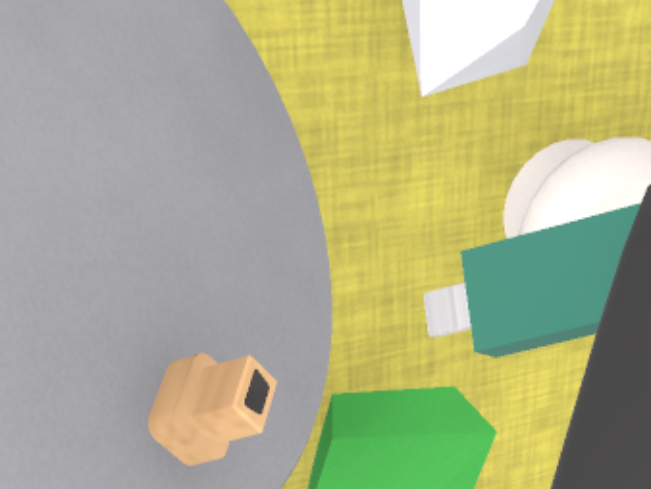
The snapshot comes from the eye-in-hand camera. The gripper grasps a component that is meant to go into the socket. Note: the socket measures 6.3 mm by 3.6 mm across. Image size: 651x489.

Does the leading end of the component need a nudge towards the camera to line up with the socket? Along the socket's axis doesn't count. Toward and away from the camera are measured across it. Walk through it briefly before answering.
Leading end at [432, 316], socket at [257, 393]
Gap along the axis ≈ 25.4 mm
Pushed straight in, it lands at [272, 360]
Its miss has a component of 23.4 px away from the camera
Scale that way ≈ 4.49 px/mm
Offset = 23.4 / 4.49 = 5.2 mm
So: yes

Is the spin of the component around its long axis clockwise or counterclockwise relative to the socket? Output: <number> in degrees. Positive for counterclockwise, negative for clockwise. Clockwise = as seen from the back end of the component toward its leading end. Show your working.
Across its leading end, its midline runs from [429, 295] to [434, 338]
Matched to the socket, that would run from [435, 300] to [428, 333]
So it's rolled about 31° counterclockwise
So: 31

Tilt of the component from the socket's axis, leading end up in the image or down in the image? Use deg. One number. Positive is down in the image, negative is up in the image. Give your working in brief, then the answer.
Leading end at [432, 316]
20 mm back along its center line: [570, 281]
If it were straight, that would be at [569, 279]
The difference has a component of 2.7 px down in the image
At about 7.9 px/mm, that's 2.7 / 7.9 = 0.3 mm
Its back end leans asin(0.3 / 20) = 1° that way, so its leading end points up in the image
So: -1
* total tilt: 1°
